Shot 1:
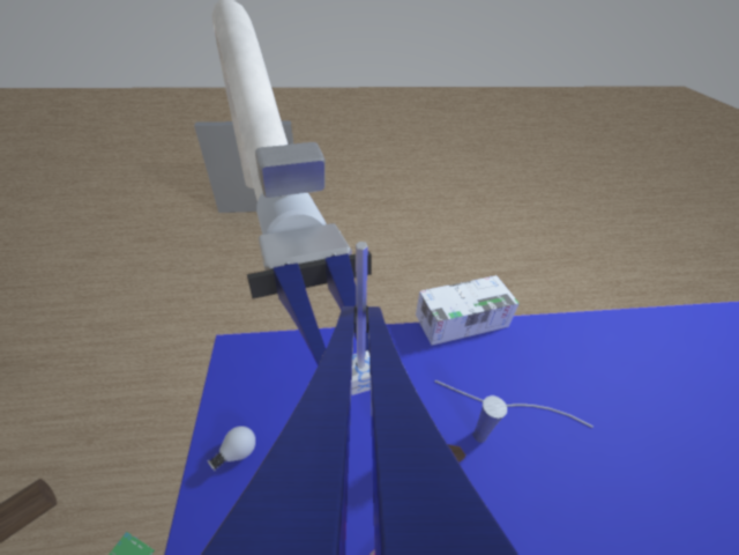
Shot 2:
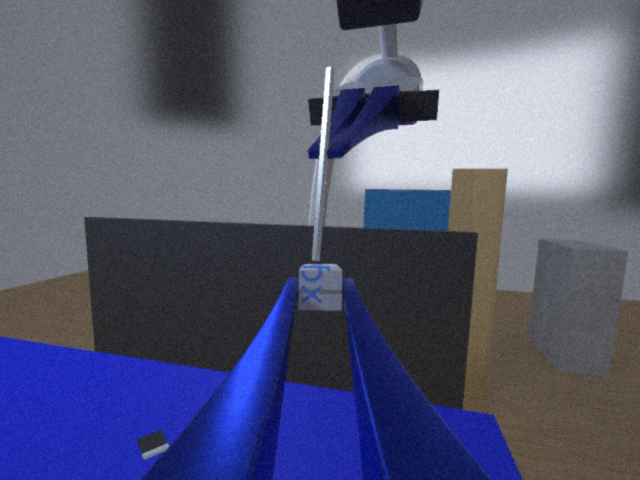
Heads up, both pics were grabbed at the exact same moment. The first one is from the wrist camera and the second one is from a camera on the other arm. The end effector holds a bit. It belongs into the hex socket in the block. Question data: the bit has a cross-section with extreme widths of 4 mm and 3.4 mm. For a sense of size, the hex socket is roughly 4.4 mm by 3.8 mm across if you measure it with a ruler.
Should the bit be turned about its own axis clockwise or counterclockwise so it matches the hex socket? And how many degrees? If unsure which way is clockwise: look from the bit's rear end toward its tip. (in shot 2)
Hard to tell from this view: somewhere between 27.0 degrees clockwise and 10.0 degrees counterclockwise. I'd look again from closer, or from another side.
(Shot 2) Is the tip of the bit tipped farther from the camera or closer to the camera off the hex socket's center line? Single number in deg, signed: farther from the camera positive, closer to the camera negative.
0.0
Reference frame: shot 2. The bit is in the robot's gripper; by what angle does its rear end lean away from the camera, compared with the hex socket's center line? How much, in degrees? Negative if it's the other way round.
0.0
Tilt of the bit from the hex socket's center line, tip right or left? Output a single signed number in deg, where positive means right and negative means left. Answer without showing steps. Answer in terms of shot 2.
-3.7
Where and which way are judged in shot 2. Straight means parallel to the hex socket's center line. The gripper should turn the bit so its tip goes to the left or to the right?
So the tip goes to the right.
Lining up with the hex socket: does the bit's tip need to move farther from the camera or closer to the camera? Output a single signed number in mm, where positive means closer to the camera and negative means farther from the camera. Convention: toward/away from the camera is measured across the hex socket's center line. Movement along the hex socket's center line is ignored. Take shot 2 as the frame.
+2.0
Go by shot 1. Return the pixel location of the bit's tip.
(361, 365)
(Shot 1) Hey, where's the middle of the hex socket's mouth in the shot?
(359, 363)
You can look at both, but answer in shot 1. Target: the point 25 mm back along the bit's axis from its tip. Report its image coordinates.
(361, 339)
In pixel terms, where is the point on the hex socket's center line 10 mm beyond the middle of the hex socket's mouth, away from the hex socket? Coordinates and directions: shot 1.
(360, 353)
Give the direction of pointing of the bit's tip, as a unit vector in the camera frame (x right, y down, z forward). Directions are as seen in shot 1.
[-0.01, 0.63, 0.77]
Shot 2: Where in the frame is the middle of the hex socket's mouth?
(315, 265)
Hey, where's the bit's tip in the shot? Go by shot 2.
(315, 260)
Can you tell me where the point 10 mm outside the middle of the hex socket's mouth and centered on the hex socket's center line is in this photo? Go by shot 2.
(316, 241)
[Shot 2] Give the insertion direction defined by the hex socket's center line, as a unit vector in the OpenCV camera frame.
[-0.01, 1.00, 0.02]
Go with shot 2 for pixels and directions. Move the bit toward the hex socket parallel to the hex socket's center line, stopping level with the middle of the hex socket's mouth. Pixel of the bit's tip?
(315, 264)
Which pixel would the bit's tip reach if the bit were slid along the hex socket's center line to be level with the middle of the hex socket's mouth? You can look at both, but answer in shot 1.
(360, 367)
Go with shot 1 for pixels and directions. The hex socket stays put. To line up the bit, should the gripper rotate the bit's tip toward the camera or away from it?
Rotate the tip 1.6° toward the camera.
